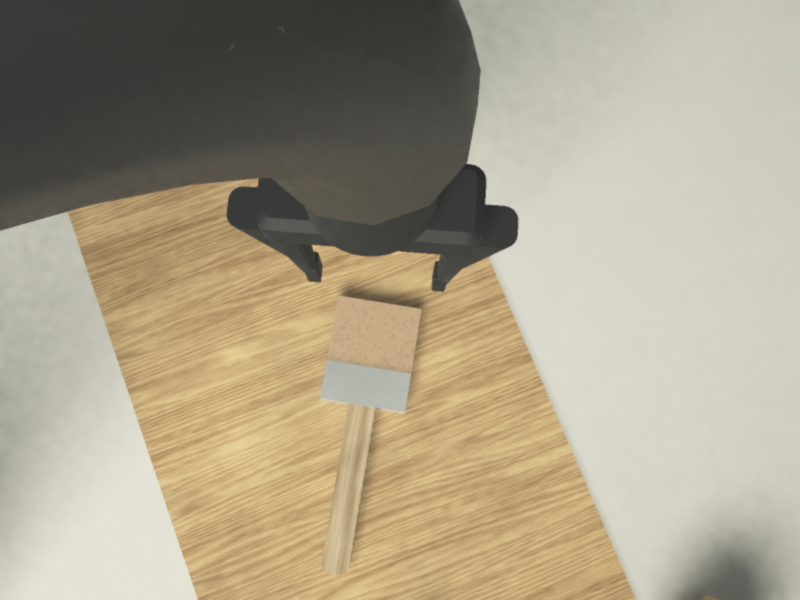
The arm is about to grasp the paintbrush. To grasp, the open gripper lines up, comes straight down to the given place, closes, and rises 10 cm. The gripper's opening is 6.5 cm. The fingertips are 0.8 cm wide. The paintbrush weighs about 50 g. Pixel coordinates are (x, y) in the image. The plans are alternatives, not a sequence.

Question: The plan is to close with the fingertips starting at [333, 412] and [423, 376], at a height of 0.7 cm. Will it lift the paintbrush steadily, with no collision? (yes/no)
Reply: yes

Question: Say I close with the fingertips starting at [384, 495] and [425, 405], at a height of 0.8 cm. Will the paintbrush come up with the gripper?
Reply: No.

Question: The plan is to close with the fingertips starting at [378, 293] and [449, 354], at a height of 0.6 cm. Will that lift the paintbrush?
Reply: No

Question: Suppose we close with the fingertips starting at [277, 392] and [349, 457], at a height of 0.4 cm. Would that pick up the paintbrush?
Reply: No.

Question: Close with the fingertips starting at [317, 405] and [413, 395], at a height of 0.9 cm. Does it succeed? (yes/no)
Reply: yes

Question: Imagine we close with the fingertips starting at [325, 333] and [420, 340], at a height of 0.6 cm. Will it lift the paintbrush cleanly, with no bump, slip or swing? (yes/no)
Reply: yes

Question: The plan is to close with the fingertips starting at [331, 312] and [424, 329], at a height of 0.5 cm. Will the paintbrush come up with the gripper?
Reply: Yes.

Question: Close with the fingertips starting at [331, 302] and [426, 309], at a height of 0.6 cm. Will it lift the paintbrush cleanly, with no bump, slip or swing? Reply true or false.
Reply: true

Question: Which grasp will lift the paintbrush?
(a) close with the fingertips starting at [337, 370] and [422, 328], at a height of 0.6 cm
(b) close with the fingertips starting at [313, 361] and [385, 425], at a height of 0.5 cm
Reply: (b)
